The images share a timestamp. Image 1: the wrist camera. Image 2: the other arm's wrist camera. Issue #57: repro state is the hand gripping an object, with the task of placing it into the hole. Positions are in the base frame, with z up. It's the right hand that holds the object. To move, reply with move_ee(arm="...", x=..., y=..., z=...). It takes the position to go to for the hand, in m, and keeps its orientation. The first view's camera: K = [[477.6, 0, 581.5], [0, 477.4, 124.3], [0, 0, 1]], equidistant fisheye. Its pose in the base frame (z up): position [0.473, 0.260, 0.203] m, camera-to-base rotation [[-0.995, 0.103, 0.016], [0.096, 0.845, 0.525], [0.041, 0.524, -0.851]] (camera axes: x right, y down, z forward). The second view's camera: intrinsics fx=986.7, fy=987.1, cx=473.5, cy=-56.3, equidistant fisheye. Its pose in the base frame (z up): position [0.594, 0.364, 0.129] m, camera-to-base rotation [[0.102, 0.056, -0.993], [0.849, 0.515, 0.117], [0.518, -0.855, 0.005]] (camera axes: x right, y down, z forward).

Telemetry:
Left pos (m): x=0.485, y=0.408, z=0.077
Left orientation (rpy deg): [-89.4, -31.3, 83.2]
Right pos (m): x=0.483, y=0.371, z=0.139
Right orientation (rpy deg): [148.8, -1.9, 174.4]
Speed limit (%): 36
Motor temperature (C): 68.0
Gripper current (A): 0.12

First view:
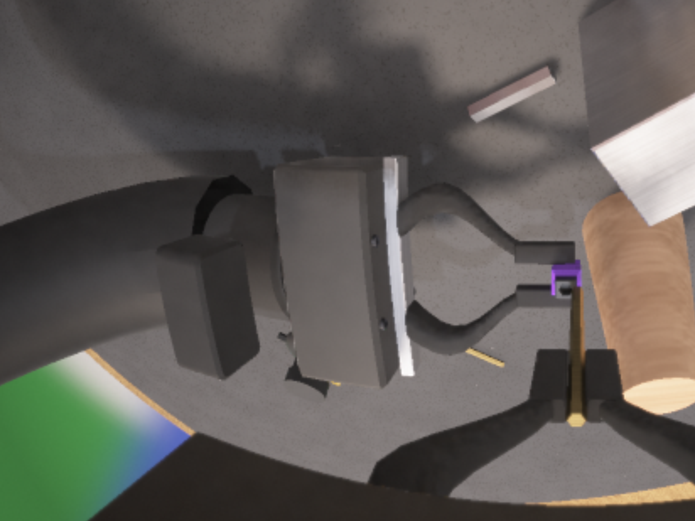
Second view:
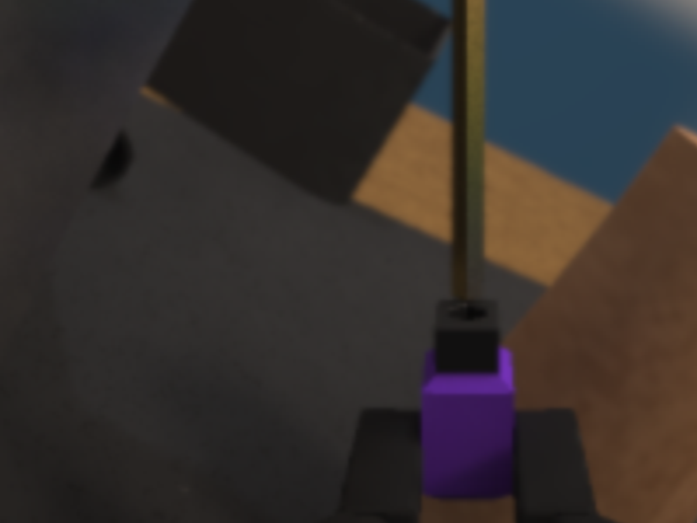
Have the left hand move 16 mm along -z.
move_ee(arm="left", x=0.485, y=0.408, z=0.061)

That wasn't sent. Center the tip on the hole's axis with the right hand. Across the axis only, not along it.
move_ee(arm="right", x=0.487, y=0.371, z=0.139)
